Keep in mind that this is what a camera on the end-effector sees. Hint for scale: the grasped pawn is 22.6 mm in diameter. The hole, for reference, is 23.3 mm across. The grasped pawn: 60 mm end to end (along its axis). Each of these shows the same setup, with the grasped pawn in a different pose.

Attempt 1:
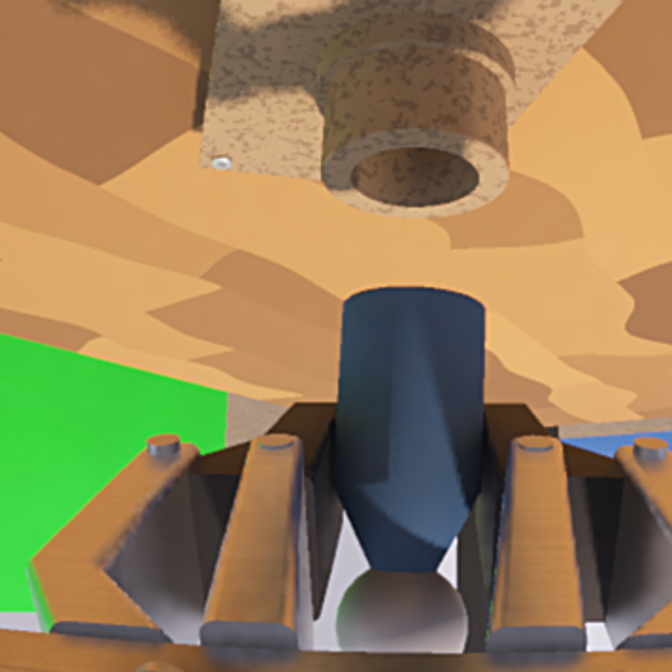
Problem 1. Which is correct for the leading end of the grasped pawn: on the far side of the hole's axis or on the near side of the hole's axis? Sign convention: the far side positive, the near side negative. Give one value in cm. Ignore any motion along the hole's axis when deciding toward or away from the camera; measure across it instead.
-0.88
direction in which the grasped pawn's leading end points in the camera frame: [0.04, -1.00, 0.07]

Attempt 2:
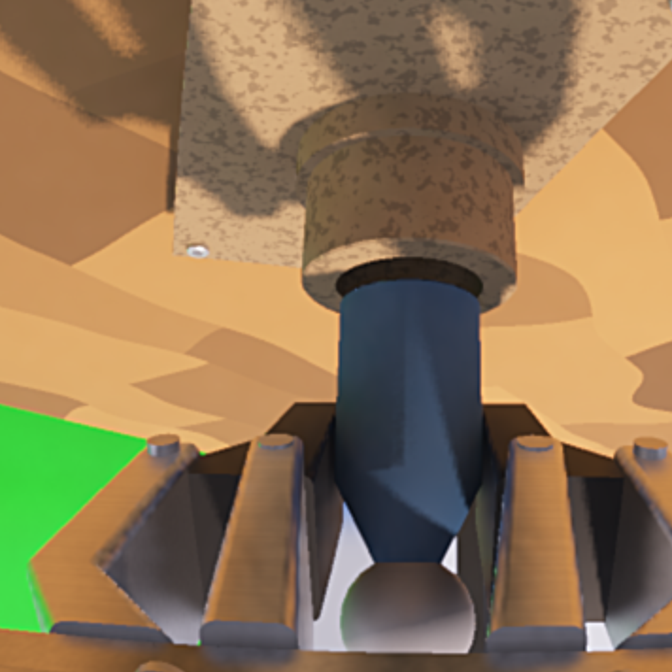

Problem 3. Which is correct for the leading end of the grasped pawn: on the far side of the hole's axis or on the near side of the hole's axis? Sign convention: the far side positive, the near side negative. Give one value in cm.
0.36
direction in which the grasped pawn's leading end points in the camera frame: [0.01, -0.98, 0.18]

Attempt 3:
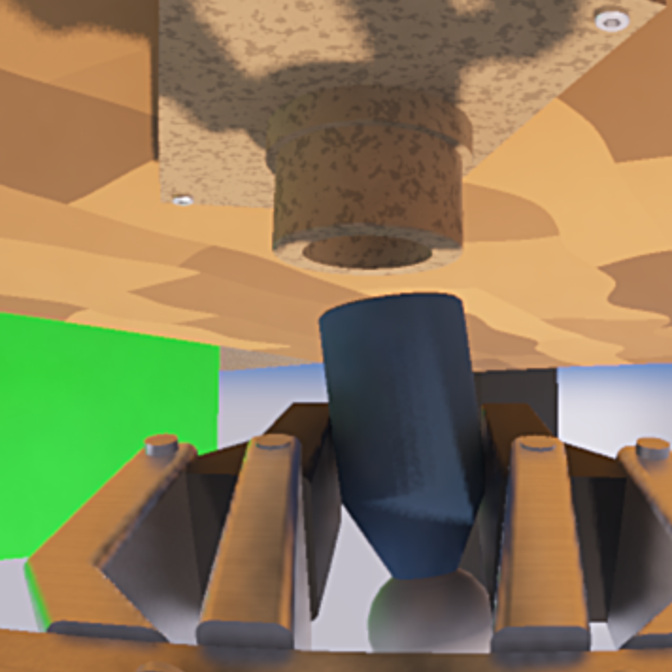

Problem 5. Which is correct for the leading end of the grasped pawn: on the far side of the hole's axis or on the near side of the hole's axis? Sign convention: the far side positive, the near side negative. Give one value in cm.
-1.58
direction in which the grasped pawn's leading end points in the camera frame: [-0.13, -0.99, 0.00]

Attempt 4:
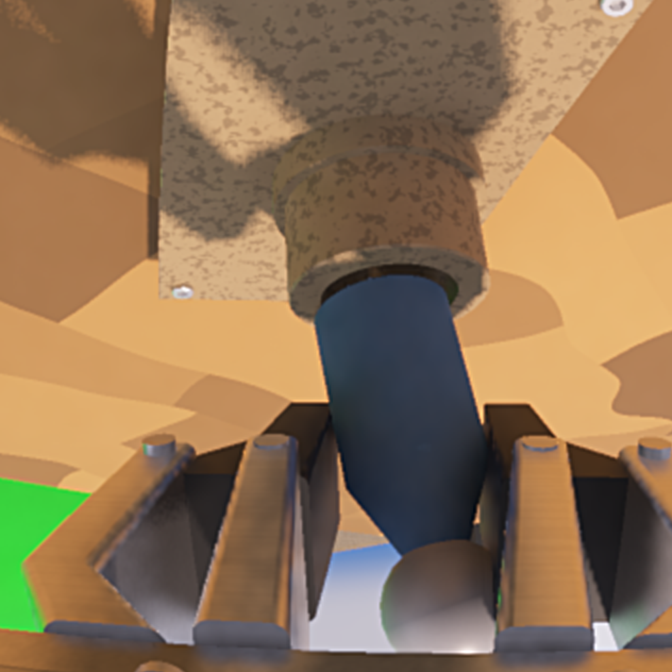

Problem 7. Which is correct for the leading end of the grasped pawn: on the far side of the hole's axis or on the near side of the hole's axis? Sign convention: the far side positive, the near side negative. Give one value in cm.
0.00
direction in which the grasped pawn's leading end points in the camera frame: [-0.21, -0.92, 0.32]

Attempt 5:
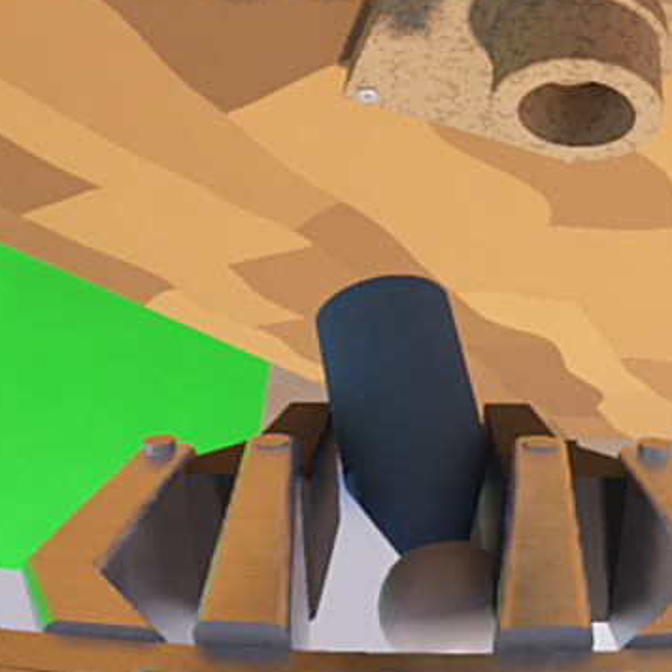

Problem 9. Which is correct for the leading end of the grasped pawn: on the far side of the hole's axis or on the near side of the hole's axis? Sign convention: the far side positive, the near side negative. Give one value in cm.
-0.46
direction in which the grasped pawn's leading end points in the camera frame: [-0.20, -0.93, 0.32]

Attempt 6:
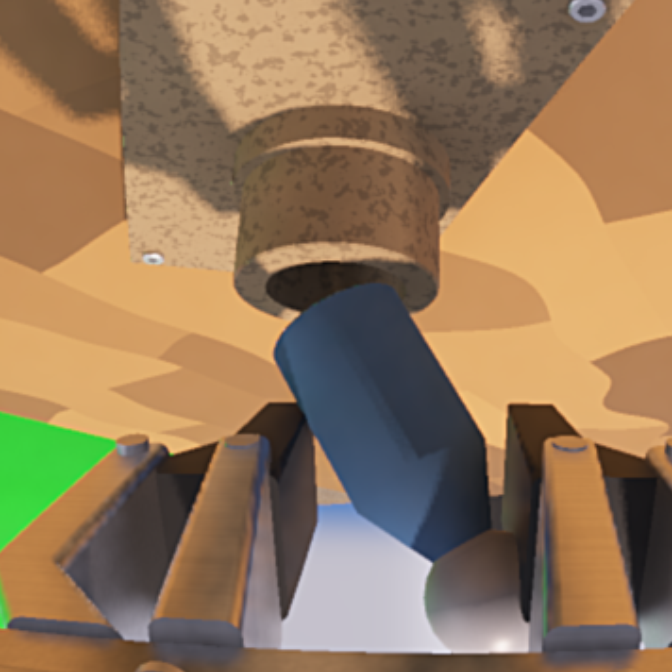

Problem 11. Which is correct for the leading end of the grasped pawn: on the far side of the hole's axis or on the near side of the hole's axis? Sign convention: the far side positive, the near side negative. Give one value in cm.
0.00
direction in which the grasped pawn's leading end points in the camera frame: [-0.49, -0.85, 0.20]

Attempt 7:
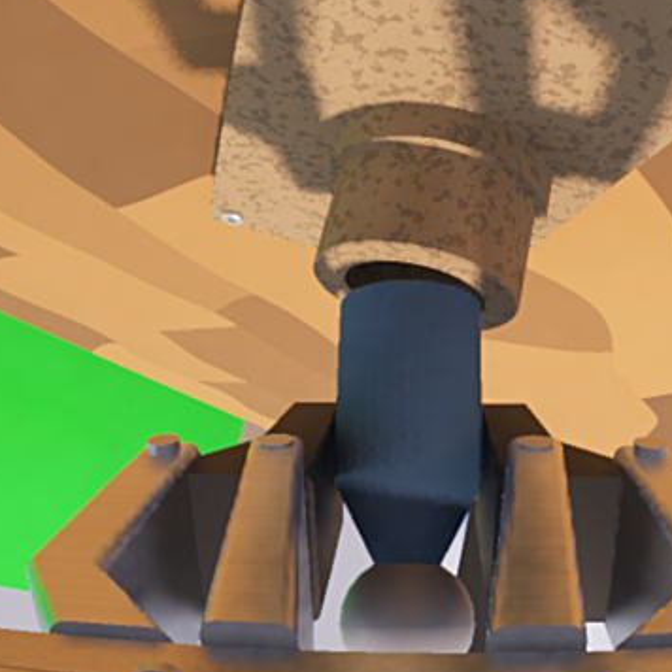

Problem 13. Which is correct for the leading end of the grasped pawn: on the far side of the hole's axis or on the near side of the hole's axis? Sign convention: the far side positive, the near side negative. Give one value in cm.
0.01
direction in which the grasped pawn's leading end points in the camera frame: [0.01, -0.99, 0.17]
